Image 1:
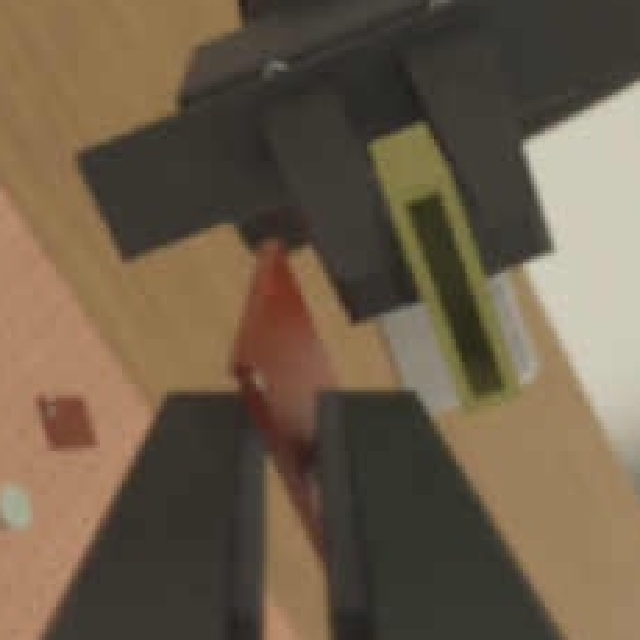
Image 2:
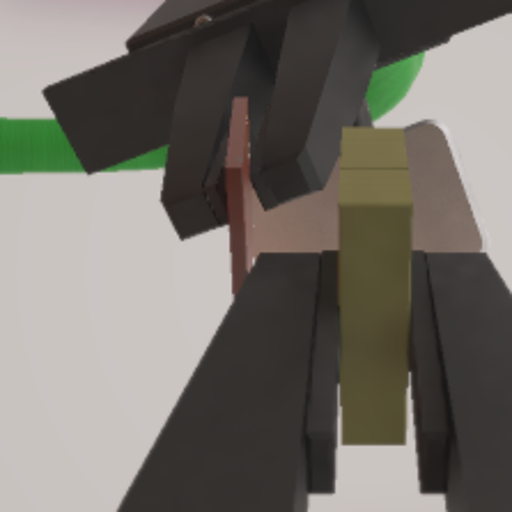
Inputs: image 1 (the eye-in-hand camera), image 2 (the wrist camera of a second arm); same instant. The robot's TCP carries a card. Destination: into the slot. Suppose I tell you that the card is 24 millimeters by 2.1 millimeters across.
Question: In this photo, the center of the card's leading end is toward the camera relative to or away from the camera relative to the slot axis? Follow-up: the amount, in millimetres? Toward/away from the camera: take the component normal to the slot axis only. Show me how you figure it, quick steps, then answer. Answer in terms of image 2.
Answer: Leading end at (238, 255), slot at (372, 237)
Gap along the axis ≈ 0.4 mm
Pushed straight in, it lands at (238, 257)
Its miss has a component of 35.6 px away from the camera
Scale that way ≈ 7.06 px/mm
Offset = 35.6 / 7.06 = 5.0 mm
=> Away, 5.0 mm
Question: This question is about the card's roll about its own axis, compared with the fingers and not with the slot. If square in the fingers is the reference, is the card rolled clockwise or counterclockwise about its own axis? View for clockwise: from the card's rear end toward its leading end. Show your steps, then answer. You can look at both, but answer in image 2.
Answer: Across its leading end, its midline runs from (230, 256) to (246, 255)
Square in the fingers, that would run from (230, 258) to (245, 252)
So it's rolled about 22° counterclockwise
=> Counterclockwise
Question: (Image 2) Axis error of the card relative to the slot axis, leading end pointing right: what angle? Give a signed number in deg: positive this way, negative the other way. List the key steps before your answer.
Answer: Leading end at (238, 255)
30 mm back along its center line: (243, 175)
If it were straight, that would be at (260, 173)
The difference has a component of 16.2 px left
At about 6.4 px/mm, that's 16.2 / 6.4 = 2.5 mm
Its rear end leans asin(2.5 / 30) = 5° that way, so its leading end points right
=> 5
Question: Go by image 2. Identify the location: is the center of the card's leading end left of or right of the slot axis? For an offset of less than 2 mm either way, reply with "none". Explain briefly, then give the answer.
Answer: Leading end at (238, 255), slot at (372, 237)
Gap along the axis ≈ 0.4 mm
Pushed straight in, it lands at (238, 257)
Its miss has a component of 130.6 px left
Scale that way ≈ 7.83 px/mm
Offset = 130.6 / 7.83 = 16.7 mm
=> Left
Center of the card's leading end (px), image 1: (309, 332)
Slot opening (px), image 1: (457, 300)
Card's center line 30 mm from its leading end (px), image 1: (291, 463)
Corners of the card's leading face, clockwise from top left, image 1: (261, 243), (278, 236), (353, 415), (337, 421)
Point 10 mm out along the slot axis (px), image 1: (471, 334)
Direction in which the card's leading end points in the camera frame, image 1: [0.08, -0.47, 0.88]
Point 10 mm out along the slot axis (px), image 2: (371, 207)
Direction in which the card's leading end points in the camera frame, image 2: [0.09, 0.44, -0.90]
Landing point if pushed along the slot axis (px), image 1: (309, 331)
